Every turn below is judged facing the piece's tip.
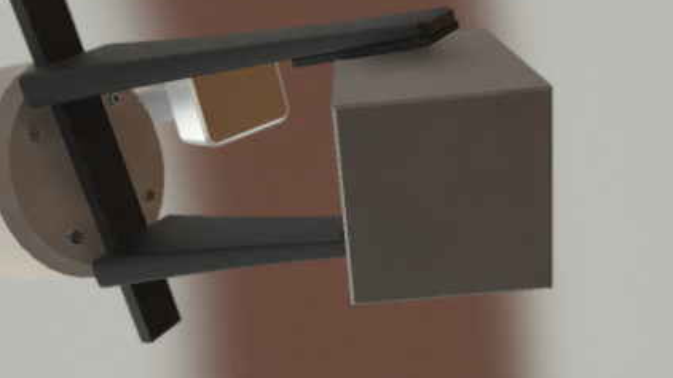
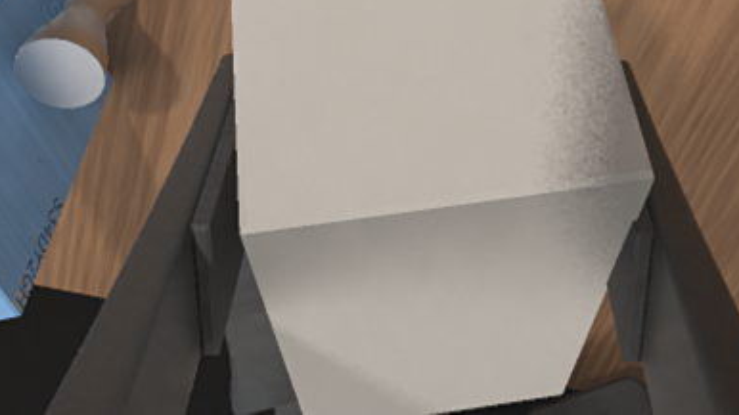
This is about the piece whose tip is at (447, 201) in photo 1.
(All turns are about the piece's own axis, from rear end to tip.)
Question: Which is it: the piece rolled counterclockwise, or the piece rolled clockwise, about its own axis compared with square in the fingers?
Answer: clockwise
